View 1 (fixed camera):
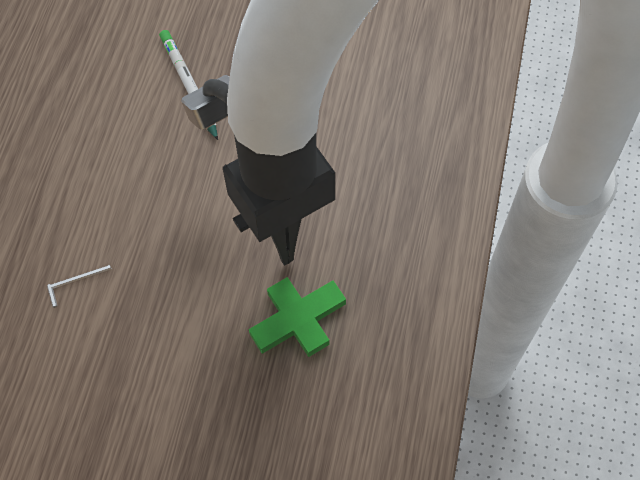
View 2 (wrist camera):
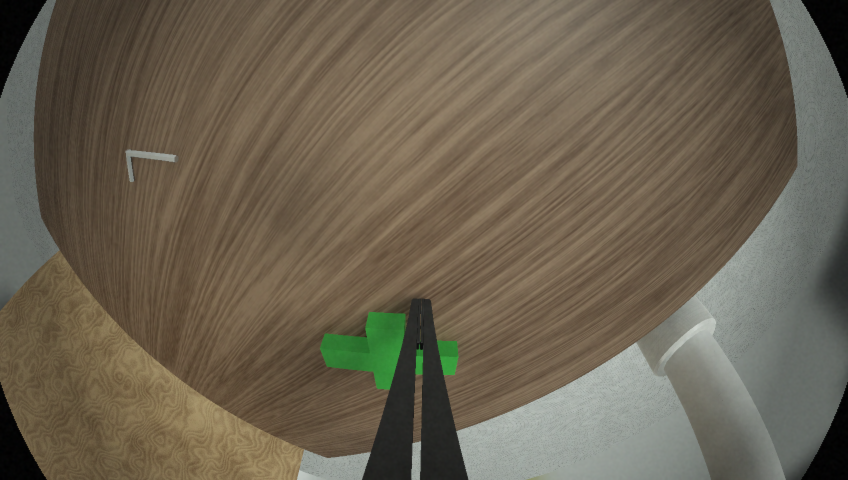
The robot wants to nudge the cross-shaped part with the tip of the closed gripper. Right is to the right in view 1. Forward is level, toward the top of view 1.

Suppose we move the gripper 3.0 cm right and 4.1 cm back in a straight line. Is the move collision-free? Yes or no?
No
